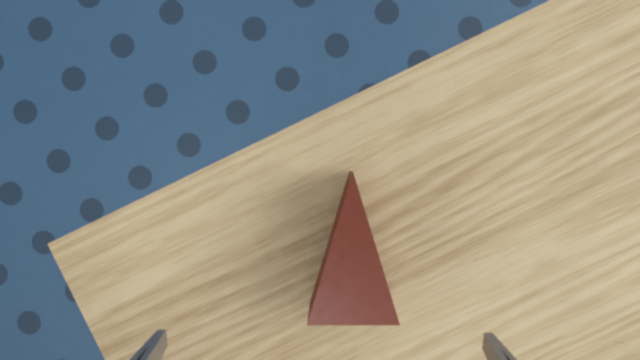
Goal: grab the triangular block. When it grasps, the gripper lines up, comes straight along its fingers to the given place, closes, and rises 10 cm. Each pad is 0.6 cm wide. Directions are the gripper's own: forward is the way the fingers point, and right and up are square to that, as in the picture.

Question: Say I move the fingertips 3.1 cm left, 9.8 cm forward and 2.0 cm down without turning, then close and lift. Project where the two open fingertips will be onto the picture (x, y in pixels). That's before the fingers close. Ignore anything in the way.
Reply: [171, 256] and [361, 257]

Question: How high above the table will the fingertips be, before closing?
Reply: 1.4 cm

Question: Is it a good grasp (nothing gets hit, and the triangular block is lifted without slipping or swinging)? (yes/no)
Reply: no
